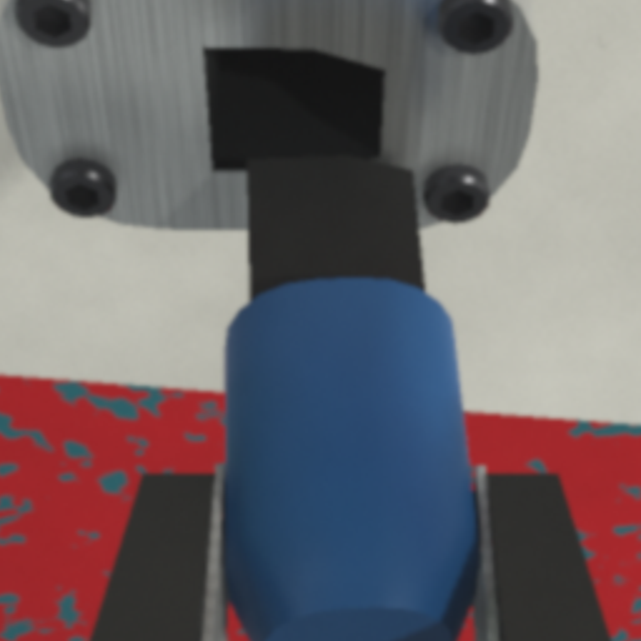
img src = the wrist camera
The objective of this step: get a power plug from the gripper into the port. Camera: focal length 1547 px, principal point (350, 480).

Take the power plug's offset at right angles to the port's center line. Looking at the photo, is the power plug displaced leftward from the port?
No
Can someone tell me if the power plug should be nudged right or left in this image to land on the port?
It should be nudged left.
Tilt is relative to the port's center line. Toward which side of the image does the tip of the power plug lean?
Left
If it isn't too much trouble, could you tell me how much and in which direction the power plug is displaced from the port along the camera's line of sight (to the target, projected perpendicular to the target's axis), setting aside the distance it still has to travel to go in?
9 mm away from the camera
